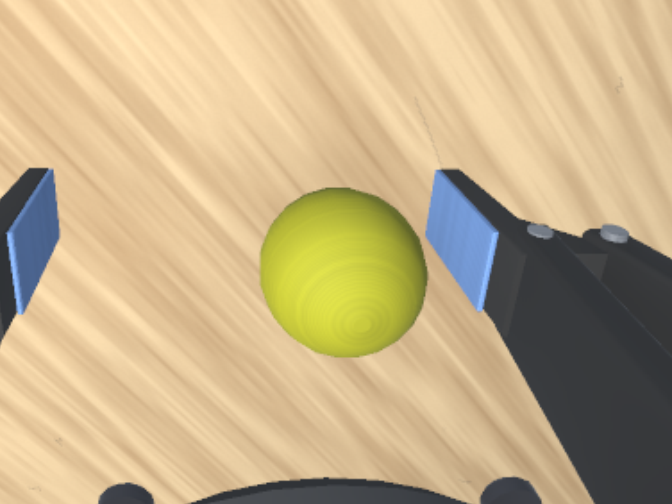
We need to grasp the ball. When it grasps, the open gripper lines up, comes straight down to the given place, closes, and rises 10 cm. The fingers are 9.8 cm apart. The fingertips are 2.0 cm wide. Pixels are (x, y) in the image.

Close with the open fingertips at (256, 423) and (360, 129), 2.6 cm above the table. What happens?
It's held firmly, and lifts cleanly.
